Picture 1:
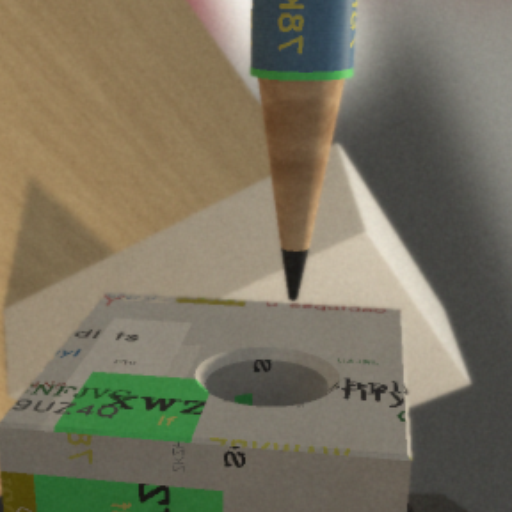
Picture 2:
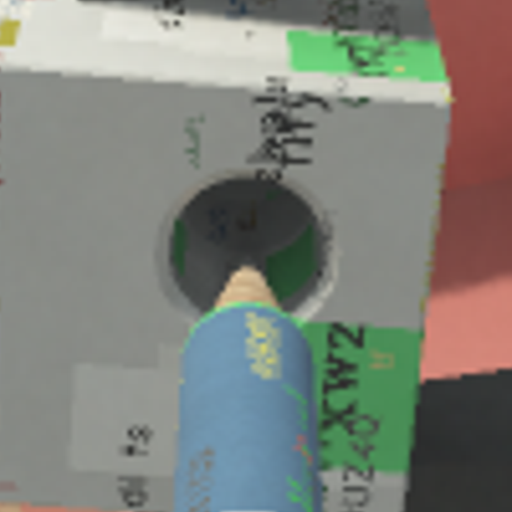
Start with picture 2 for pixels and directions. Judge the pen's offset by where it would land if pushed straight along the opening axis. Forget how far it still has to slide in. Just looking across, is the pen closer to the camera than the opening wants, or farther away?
closer
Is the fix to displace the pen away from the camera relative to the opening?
Yes
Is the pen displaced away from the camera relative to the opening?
No
